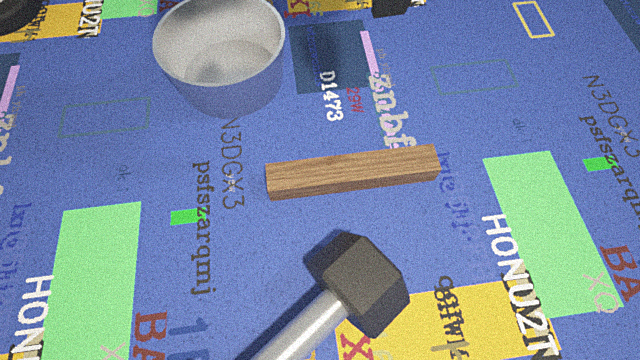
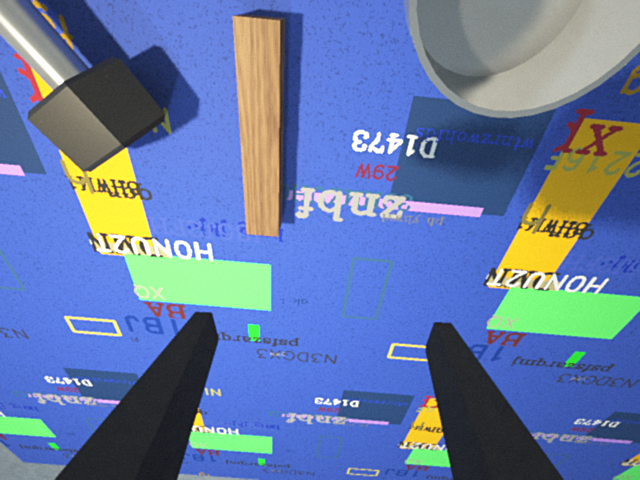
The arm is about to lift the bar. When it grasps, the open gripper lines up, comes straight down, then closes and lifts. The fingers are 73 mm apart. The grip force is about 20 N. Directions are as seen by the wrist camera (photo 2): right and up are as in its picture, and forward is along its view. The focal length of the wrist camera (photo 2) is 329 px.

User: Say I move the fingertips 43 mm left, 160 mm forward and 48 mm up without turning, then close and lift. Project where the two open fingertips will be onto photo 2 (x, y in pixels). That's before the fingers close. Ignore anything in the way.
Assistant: (225, 217) and (313, 221)

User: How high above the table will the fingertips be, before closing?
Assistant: 12 mm

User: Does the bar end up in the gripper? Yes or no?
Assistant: Yes

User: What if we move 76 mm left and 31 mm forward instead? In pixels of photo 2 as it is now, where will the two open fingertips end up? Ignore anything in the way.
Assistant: (64, 306) and (230, 314)

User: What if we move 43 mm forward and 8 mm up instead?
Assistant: (244, 284) and (398, 290)
